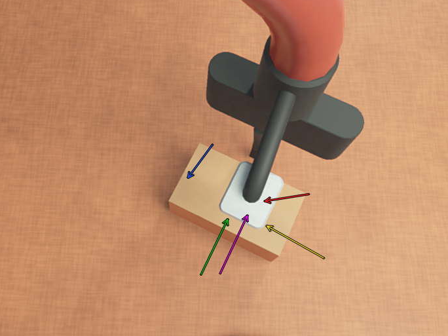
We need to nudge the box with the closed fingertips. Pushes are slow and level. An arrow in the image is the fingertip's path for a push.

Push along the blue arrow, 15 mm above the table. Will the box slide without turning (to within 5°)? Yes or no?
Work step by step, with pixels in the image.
The push goes from [212, 144] to [188, 177].
In the image, it goes mostly down.
The center of mass is at [235, 203].
The push's line passes left of the center of mass.
Pushing down, left of the center of mass, turns it counterclockwise.
Answer: No
